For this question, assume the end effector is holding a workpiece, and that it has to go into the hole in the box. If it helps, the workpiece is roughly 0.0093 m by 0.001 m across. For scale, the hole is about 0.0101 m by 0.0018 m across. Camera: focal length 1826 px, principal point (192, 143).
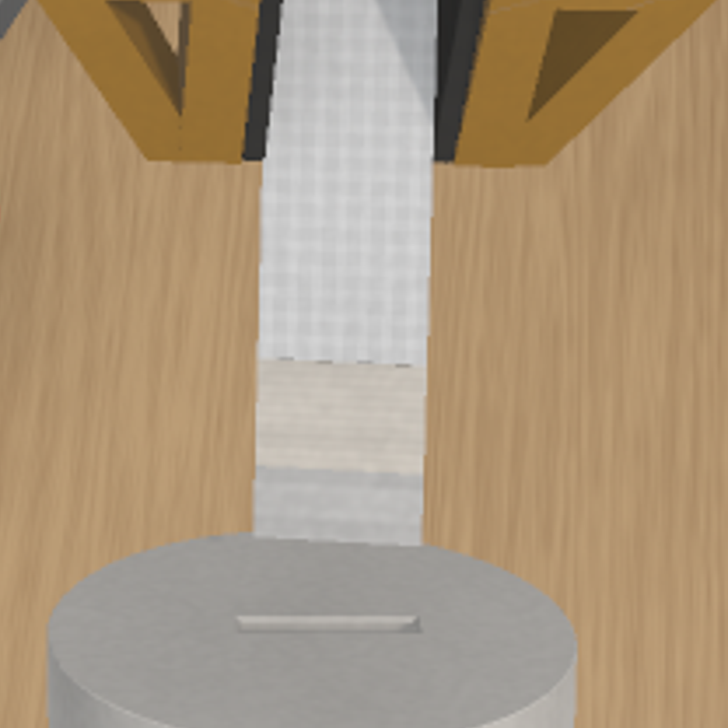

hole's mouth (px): (327, 623)
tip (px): (337, 538)
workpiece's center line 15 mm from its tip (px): (344, 270)
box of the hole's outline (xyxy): [240, 617, 416, 630]
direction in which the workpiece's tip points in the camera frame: [-0.02, 1.00, 0.07]
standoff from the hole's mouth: 7 mm
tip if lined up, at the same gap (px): (329, 516)

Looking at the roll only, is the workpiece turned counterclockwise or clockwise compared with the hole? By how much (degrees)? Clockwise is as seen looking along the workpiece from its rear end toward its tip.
8° clockwise

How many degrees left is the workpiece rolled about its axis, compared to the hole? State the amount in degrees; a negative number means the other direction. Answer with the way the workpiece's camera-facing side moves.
8

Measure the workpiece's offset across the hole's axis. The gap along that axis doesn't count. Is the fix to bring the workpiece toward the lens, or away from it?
Away from the lens, 4 mm.

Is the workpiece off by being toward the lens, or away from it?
Toward the lens, 4 mm.

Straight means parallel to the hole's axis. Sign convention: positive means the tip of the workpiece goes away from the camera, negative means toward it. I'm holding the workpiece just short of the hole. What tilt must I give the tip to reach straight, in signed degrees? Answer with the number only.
5

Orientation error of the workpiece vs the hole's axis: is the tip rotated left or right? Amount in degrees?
1° left

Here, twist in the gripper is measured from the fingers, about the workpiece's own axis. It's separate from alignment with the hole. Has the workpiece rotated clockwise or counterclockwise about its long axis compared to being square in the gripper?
clockwise
